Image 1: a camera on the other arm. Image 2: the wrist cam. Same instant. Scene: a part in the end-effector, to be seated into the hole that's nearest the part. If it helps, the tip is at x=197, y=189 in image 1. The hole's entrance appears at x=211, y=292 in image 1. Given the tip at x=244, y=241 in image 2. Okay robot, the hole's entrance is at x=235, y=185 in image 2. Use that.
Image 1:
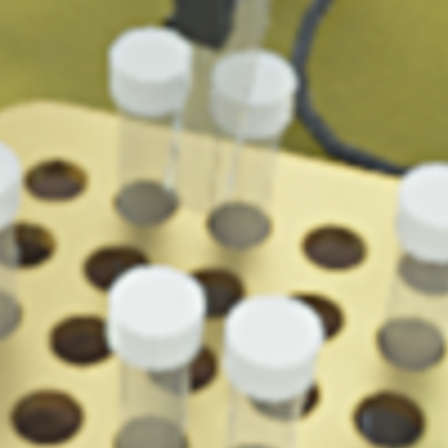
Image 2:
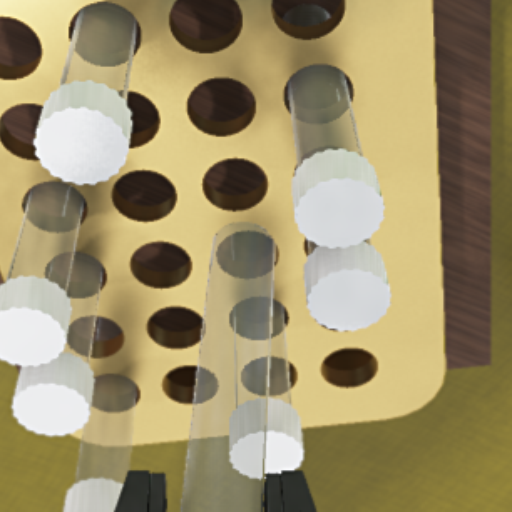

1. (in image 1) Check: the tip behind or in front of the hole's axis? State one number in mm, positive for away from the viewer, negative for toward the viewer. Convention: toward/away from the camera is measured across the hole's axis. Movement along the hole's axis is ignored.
2.7
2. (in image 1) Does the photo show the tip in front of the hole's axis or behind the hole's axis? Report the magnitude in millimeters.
Behind, 2.7 mm
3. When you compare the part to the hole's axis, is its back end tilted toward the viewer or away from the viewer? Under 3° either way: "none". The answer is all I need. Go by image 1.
Toward
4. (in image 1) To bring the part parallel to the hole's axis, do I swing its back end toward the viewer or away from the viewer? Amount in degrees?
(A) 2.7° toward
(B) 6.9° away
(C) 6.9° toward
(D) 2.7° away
B
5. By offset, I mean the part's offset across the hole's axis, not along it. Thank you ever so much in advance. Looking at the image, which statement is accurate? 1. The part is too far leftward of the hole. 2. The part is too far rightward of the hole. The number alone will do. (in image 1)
1
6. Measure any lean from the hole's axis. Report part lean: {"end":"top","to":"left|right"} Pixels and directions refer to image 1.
{"end":"top","to":"right"}
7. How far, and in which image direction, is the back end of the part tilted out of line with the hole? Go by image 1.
4.3° to the right
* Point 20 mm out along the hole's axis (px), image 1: x=218, y=213
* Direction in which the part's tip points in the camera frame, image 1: [-0.06, 0.56, 0.82]
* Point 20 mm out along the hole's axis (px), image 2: x=237, y=251
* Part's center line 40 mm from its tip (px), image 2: x=227, y=447
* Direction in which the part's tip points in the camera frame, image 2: [0.08, -0.63, 0.77]
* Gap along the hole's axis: 22.7 mm
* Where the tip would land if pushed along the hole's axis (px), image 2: x=241, y=166
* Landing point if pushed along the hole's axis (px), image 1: x=191, y=280
